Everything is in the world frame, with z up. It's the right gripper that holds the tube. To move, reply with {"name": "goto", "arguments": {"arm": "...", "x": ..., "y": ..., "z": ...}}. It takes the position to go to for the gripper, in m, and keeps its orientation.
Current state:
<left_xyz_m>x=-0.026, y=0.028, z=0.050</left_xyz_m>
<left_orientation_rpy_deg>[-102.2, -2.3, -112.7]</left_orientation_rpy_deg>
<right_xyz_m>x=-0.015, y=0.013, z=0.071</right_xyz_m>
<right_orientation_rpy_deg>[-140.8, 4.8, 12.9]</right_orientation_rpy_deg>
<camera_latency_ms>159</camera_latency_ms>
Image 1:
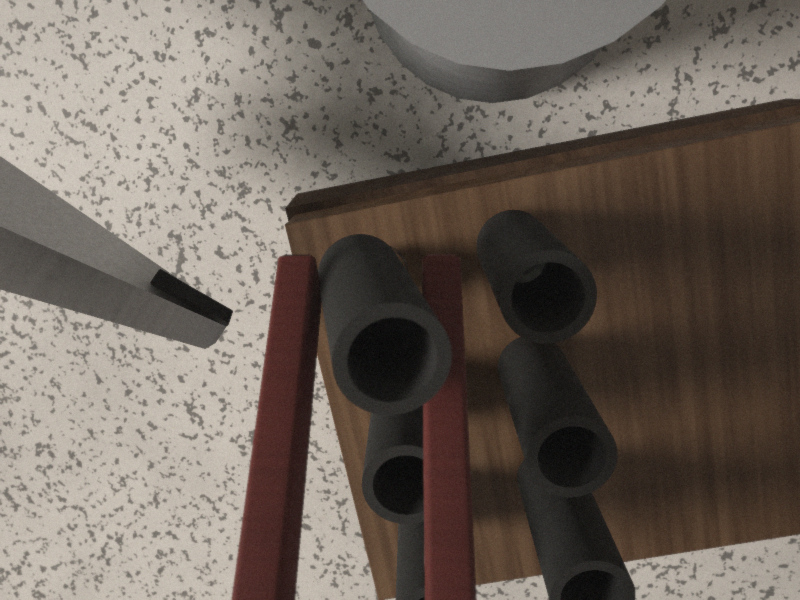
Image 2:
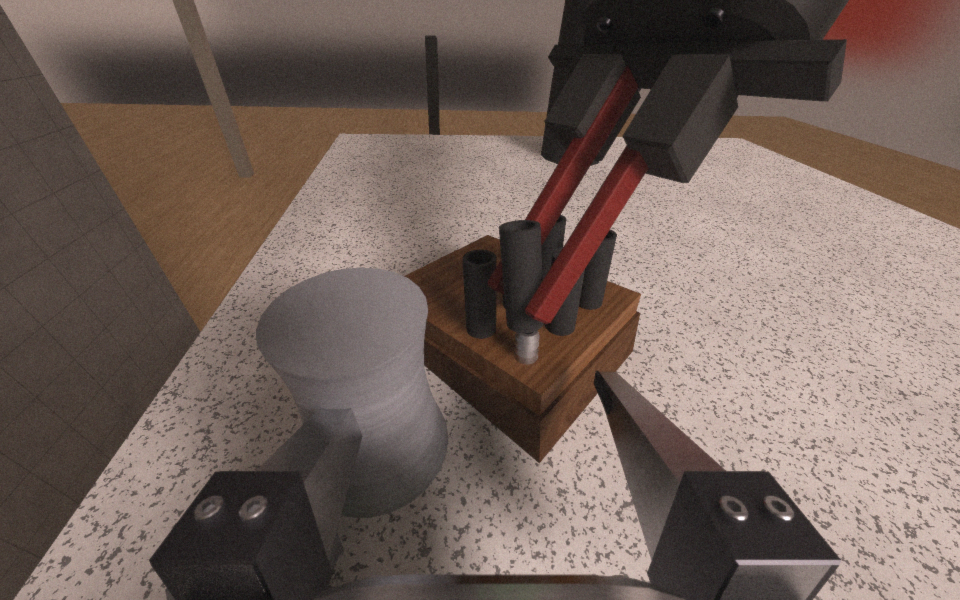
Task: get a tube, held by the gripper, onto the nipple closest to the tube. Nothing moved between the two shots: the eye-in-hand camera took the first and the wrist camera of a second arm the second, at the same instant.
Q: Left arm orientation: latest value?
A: [-102.2, -2.3, -112.7]
